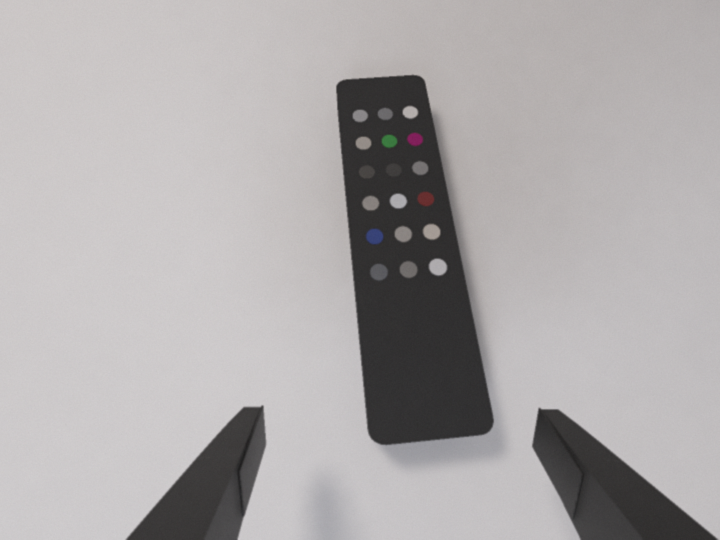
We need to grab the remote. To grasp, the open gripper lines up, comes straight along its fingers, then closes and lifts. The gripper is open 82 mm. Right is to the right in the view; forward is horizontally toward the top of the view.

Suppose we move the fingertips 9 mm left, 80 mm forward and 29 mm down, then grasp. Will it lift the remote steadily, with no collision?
Yes.

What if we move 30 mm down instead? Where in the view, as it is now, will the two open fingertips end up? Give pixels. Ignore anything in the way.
(282, 426) and (502, 428)

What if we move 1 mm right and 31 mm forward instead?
(277, 324) and (523, 326)

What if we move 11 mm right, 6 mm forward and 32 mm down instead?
(312, 409) and (527, 411)
